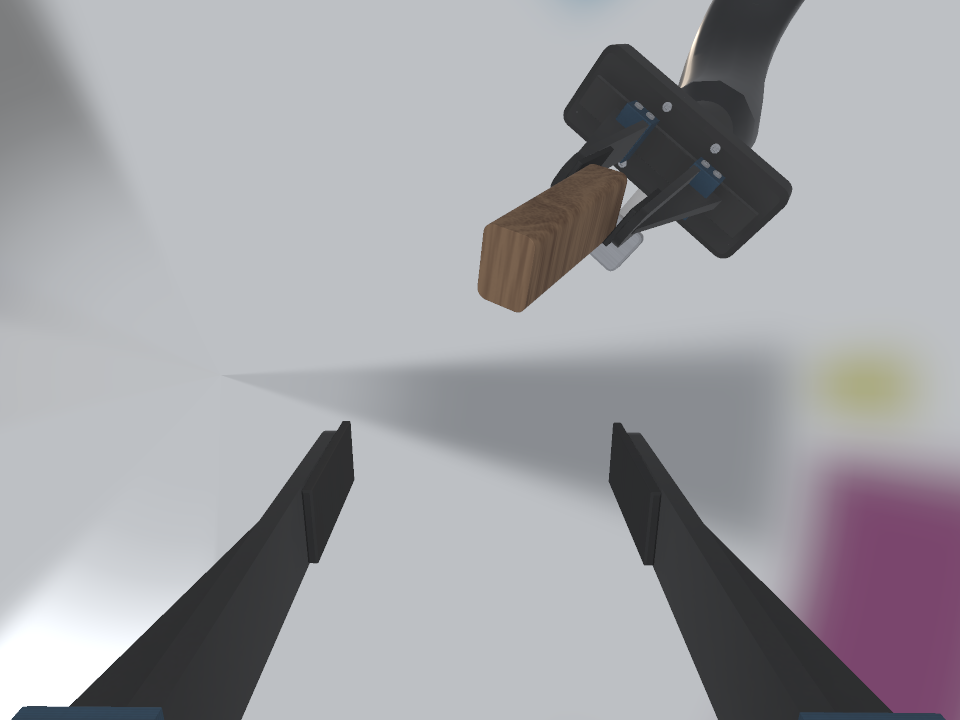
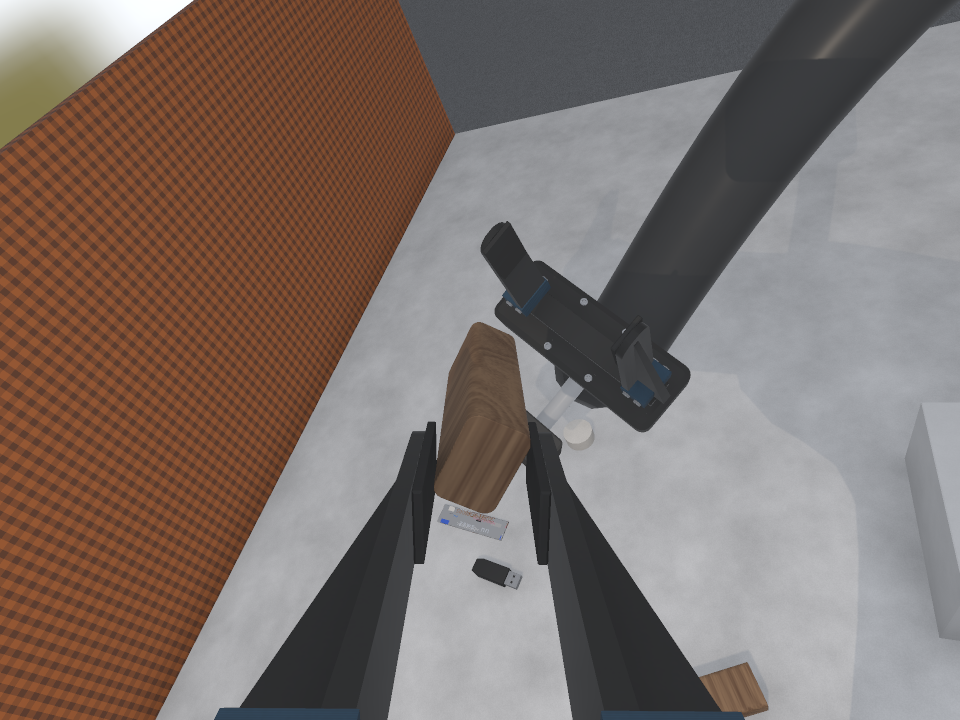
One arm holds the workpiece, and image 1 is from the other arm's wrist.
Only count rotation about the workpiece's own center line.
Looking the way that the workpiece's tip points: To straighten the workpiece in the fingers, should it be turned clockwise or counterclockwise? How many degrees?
24.8° counterclockwise
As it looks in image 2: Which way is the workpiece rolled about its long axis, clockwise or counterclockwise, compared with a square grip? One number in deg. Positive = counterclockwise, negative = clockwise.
-24.8
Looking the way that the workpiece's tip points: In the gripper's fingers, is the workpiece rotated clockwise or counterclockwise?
Clockwise
